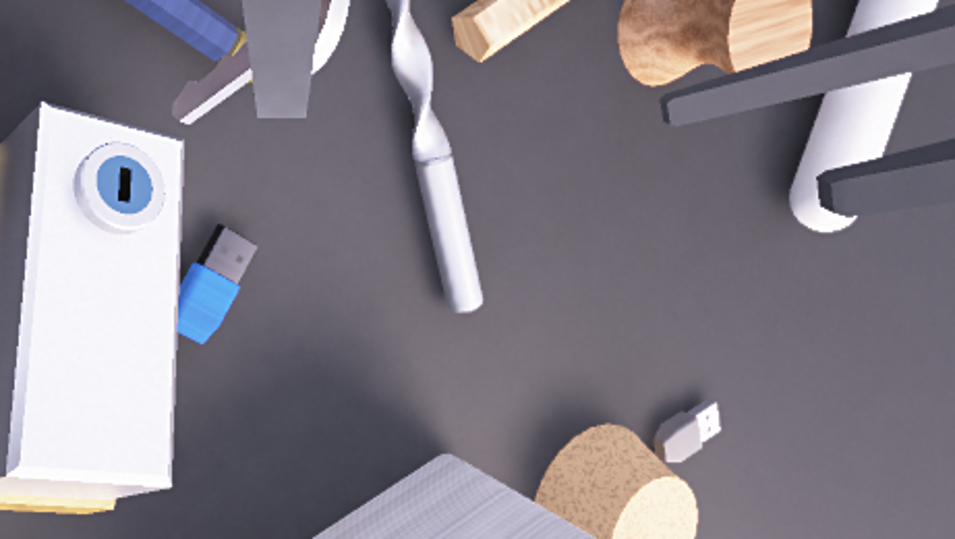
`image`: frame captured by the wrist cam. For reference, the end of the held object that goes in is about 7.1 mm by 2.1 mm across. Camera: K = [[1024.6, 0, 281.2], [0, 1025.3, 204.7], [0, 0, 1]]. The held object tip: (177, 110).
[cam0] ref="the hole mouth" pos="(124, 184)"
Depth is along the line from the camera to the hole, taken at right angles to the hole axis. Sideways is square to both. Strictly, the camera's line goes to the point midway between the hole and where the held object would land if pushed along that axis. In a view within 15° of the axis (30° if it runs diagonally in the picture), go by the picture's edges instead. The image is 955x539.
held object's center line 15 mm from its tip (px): (218, 79)
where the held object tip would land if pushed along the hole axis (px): (102, 171)

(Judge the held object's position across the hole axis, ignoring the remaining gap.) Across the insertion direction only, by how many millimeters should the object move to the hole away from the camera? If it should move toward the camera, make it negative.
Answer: +2 mm

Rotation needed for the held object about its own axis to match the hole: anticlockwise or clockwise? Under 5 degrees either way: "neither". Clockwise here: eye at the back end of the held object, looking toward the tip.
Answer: neither
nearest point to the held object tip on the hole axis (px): (202, 126)
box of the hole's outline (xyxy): [117, 166, 131, 203]

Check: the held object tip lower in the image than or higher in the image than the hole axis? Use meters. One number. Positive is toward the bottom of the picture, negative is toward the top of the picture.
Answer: -0.005

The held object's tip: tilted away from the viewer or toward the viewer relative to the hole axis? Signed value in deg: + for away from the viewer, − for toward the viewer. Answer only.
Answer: +1
